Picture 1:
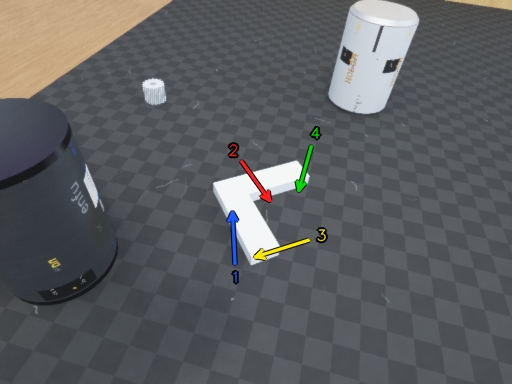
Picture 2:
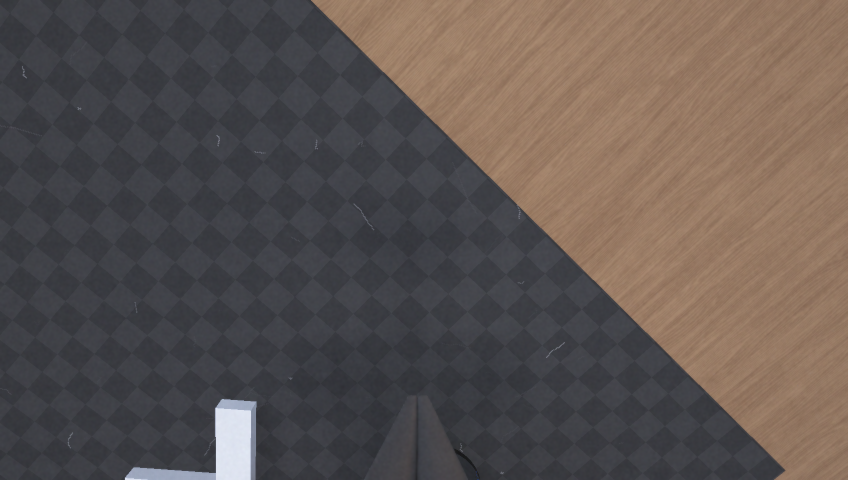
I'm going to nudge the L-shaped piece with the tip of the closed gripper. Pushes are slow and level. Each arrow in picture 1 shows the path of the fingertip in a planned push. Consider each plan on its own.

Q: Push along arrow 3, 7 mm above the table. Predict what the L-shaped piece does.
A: It slides, and turns clockwise by about 20° (seen from above).

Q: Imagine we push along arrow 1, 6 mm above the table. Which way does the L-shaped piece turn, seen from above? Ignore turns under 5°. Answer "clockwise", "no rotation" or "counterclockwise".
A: no rotation
